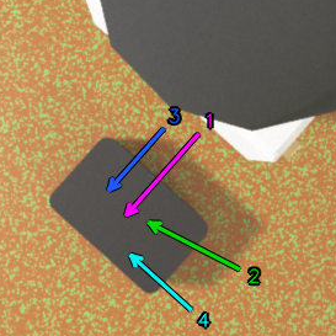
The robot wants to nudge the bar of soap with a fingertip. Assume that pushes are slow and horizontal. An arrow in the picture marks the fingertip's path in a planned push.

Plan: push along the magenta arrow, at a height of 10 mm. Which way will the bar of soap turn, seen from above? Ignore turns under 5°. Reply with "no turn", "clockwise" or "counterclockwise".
no turn
